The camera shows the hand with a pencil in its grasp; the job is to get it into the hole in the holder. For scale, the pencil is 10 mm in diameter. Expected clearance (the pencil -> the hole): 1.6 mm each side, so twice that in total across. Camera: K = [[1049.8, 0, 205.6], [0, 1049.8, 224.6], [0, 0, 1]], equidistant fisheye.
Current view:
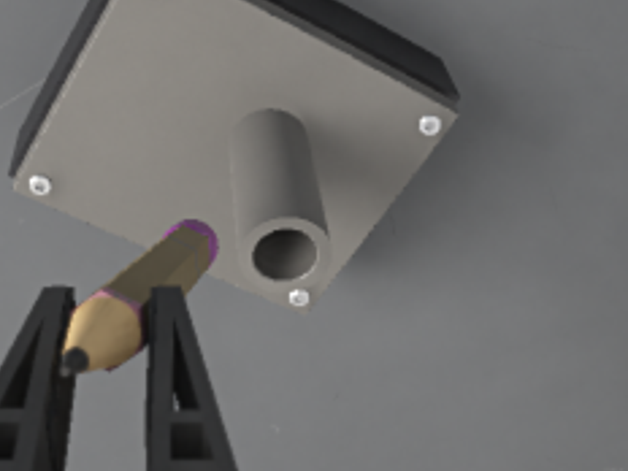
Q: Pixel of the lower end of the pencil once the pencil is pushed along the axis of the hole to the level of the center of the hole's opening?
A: (191, 197)

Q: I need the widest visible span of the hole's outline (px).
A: 64 px

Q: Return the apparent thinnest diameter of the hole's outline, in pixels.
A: 51 px

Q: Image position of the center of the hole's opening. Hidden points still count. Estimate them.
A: (285, 256)

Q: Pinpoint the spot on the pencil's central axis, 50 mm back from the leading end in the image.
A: (139, 297)

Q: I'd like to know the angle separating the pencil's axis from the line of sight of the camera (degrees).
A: 12 deg

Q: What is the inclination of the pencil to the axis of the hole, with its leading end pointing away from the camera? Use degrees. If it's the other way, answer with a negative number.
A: +28

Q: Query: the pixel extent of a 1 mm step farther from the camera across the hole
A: 3.9

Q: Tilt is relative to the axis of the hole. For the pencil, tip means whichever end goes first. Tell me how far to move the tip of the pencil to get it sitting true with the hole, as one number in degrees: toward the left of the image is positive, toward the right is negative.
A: 6°

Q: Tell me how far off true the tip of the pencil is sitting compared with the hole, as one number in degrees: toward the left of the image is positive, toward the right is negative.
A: -6°

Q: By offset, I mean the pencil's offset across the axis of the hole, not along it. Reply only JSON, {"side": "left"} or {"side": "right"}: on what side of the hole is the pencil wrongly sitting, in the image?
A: {"side": "left"}

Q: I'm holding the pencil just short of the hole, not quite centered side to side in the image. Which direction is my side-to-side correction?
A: Rightward.

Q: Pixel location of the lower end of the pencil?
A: (192, 245)

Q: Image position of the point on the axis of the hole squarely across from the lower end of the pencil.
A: (292, 305)

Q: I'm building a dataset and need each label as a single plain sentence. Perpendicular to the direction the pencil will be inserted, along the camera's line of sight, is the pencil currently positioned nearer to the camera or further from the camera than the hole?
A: It is positioned nearer to the camera.

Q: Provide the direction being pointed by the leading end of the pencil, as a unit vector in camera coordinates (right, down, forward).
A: [0.13, -0.13, 0.98]

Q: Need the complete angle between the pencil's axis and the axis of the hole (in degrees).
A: 29 deg
